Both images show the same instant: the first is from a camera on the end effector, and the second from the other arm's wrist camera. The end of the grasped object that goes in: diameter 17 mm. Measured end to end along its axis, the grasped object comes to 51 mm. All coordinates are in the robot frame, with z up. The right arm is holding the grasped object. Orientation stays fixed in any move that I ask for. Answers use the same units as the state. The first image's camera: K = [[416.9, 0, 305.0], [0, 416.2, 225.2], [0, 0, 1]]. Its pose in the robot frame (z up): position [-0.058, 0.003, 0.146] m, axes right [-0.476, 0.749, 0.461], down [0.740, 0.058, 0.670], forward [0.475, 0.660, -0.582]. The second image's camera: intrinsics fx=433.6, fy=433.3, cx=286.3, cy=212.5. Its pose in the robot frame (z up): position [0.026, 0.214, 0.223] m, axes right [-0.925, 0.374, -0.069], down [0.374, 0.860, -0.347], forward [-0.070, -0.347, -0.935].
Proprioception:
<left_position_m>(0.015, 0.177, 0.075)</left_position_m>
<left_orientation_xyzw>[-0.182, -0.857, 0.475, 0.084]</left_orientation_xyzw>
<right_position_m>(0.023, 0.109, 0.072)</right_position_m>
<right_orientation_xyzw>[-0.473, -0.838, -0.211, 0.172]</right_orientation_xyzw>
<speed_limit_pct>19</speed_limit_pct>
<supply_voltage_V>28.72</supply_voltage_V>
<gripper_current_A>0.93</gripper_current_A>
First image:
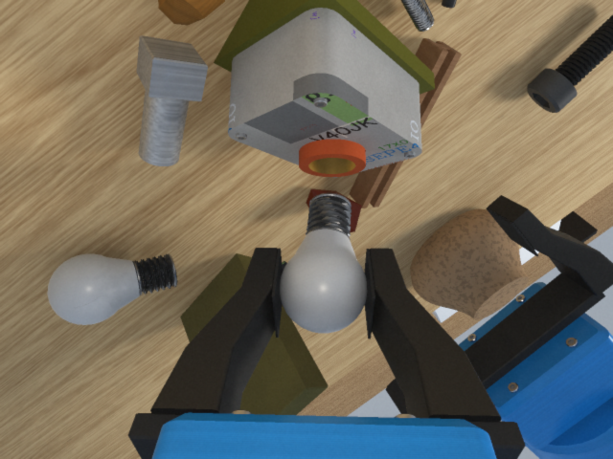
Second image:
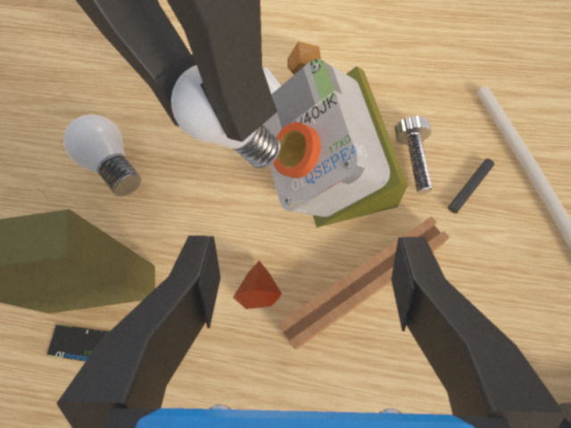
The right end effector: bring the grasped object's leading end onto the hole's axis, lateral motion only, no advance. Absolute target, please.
(0.019, 0.106, 0.074)
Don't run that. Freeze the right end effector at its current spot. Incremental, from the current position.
(0.000, 0.000, 0.000)
